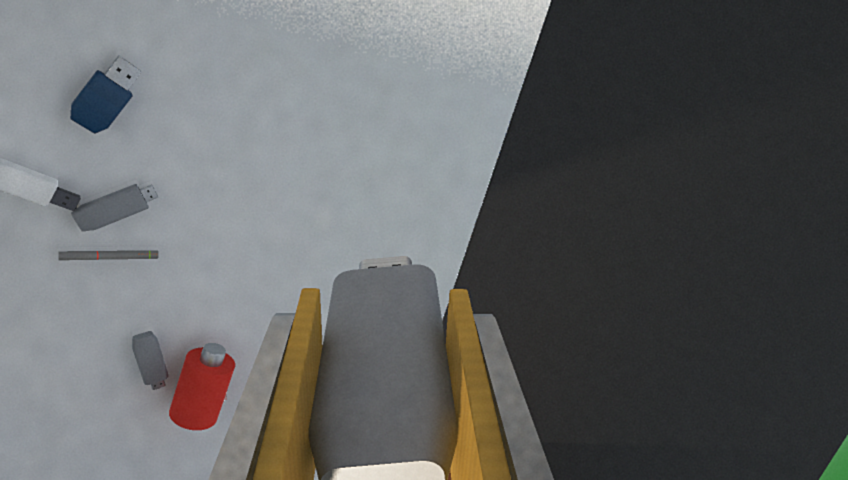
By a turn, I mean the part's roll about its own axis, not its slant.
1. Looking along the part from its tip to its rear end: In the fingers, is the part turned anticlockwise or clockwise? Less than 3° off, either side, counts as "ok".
Clockwise
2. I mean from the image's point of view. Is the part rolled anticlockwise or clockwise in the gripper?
Anticlockwise
